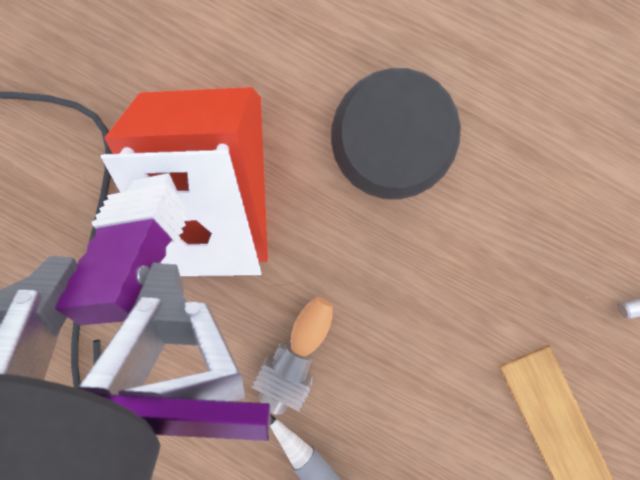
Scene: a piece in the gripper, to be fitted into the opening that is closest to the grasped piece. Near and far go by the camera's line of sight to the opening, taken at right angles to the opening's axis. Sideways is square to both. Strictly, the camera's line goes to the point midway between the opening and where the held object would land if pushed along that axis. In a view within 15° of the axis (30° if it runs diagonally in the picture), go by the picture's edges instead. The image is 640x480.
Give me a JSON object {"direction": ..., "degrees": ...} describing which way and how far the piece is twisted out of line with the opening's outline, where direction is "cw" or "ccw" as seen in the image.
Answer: {"direction": "ccw", "degrees": 13}
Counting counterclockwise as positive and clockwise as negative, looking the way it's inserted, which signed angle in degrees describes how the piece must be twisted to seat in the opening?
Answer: -13°
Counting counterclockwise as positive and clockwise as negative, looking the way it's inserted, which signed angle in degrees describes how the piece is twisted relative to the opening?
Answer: 13°
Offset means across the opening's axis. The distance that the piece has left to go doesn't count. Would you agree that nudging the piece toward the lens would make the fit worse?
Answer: No
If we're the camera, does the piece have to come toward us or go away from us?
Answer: toward us
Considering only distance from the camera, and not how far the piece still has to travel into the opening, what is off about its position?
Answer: It is too far from the camera
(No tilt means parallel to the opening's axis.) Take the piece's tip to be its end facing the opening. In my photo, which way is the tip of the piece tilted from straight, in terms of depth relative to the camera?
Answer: Toward the camera
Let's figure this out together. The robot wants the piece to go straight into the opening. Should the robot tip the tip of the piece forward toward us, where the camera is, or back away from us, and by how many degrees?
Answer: Back away from us, 5 degrees.
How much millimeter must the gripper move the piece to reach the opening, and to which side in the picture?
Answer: 3.8 mm to the right
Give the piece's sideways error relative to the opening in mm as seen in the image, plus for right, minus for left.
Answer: -3.8 mm
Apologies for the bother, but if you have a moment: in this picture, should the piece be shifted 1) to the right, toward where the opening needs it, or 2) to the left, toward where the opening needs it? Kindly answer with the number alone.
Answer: 1
